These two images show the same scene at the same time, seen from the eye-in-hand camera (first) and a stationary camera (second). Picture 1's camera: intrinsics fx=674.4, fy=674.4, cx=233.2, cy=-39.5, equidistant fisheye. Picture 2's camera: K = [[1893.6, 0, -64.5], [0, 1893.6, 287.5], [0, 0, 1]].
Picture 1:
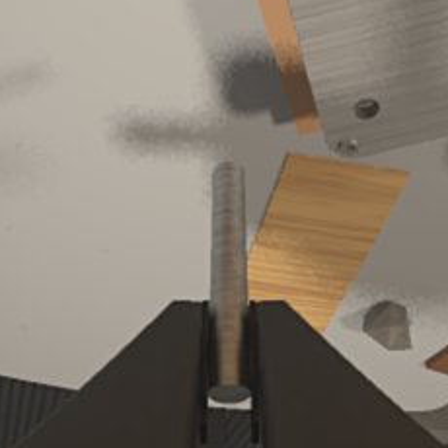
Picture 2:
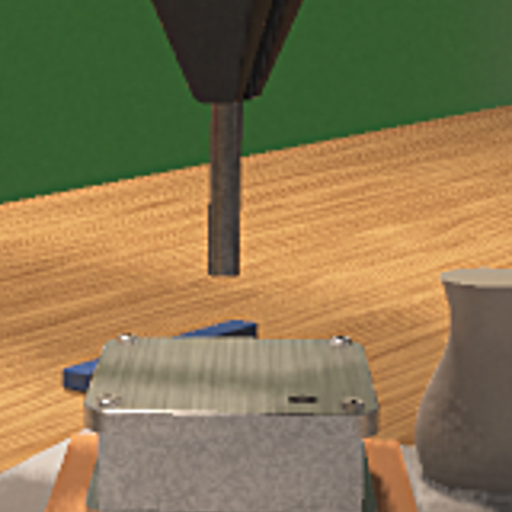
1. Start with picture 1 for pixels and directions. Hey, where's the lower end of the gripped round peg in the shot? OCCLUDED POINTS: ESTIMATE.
[228, 173]
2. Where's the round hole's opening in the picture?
[366, 108]
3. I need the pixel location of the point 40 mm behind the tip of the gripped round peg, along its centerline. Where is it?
[229, 342]
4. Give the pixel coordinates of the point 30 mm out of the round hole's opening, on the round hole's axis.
[385, 192]
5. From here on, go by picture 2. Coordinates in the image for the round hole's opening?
[303, 399]
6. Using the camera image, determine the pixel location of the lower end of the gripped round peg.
[223, 274]
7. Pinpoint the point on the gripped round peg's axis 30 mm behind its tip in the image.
[226, 121]
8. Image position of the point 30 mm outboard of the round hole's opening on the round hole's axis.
[305, 260]
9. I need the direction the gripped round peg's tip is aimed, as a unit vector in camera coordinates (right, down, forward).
[0.00, 0.99, 0.16]
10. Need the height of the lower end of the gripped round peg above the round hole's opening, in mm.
32.5 mm
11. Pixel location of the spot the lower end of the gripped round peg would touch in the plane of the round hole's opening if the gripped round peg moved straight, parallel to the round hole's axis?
[222, 434]
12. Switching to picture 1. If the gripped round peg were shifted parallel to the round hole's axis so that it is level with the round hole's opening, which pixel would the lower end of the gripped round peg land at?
[233, 81]
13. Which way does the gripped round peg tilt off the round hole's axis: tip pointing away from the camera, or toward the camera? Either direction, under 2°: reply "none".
none
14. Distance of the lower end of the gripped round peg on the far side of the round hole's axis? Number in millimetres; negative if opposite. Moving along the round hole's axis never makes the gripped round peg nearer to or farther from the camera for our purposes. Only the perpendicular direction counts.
-12.1
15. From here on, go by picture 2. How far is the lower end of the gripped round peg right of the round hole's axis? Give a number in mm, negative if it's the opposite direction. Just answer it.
-16.3
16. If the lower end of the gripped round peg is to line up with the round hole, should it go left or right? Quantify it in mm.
Right, 16.3 mm
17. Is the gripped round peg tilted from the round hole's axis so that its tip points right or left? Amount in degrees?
Left, 1.0°
